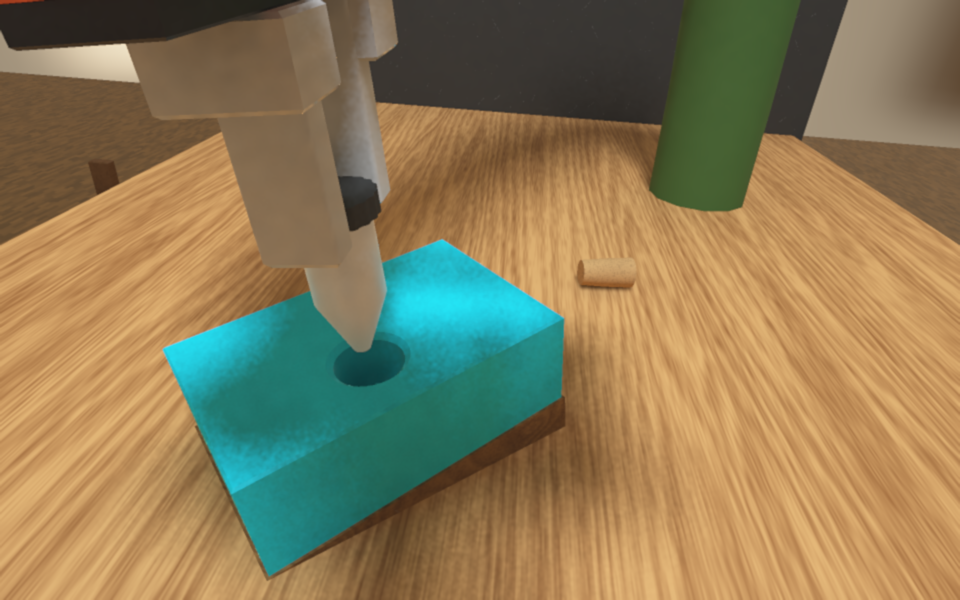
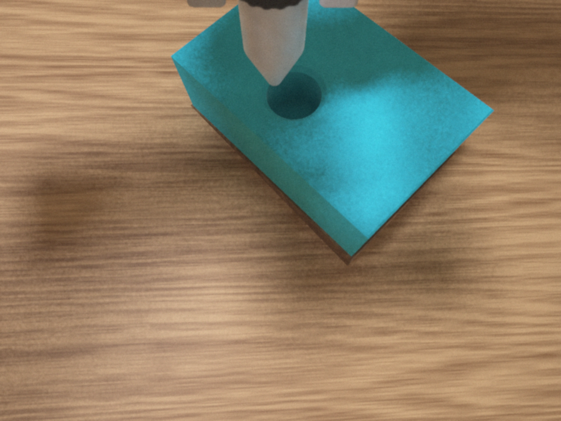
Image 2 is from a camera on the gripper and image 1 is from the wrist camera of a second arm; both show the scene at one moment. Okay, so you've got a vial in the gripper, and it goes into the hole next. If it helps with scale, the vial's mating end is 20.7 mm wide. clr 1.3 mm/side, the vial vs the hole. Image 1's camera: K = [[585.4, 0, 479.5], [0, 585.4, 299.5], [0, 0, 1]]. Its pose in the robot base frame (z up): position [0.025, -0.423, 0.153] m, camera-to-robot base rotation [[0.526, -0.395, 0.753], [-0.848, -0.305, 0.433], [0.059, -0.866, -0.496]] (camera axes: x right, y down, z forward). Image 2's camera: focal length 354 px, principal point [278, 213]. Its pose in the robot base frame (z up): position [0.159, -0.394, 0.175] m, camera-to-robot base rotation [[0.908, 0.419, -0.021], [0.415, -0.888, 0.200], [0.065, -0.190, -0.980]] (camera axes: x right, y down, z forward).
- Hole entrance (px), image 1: [368, 357]
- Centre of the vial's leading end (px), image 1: [362, 346]
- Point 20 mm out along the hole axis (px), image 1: [357, 306]
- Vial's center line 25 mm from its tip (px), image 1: [345, 275]
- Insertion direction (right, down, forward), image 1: [0.05, 0.82, 0.57]
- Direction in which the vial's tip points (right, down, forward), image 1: [0.08, 0.84, 0.54]
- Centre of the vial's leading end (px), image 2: [274, 80]
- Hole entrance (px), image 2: [294, 92]
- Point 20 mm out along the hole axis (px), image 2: [294, 58]
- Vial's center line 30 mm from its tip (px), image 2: [273, 14]
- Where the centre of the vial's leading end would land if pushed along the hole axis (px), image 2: [275, 97]
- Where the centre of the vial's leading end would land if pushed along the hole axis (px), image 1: [368, 373]
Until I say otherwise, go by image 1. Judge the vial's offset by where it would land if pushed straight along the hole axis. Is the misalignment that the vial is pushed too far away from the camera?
No
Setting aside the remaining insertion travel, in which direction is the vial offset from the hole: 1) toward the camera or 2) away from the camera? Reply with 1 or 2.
1
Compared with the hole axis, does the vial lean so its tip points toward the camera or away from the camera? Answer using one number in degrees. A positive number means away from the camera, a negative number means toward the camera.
-2.3
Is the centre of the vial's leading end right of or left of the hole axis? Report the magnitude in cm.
Left, 0.11 cm
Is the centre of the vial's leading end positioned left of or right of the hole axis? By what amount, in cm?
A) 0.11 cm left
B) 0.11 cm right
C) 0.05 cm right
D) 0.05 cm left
A
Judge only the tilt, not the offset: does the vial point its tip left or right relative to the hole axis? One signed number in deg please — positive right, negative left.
0.8
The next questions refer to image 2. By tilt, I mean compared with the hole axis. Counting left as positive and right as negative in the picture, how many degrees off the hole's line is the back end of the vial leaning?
-1.8°
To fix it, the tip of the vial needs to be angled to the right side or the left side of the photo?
It needs to be angled to the right side.
